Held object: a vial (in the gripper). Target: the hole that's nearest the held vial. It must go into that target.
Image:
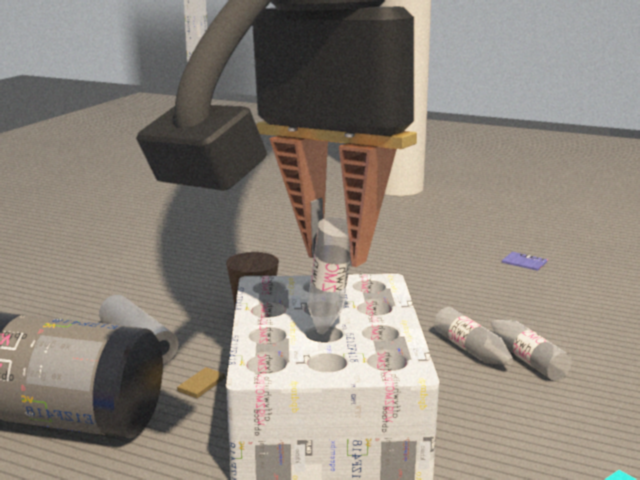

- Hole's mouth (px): (324, 333)
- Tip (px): (321, 331)
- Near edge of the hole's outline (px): (324, 342)
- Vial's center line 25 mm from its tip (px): (327, 294)
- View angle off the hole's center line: 62 degrees
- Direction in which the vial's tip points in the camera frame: [-0.12, 0.86, 0.50]
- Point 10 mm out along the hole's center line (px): (324, 316)
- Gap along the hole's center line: 1.8 mm
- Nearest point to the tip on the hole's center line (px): (324, 330)
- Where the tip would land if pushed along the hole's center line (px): (321, 334)
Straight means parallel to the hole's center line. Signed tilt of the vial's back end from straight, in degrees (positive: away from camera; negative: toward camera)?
-10°
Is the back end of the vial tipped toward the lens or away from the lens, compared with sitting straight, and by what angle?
Toward the lens, 10°
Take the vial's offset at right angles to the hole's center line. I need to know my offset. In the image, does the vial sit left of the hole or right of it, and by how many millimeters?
Left of it, 1.5 mm
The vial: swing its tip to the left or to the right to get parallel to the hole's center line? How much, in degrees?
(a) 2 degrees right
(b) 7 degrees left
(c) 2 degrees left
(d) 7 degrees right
d
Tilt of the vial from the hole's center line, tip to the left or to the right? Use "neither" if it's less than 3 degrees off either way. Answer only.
Left
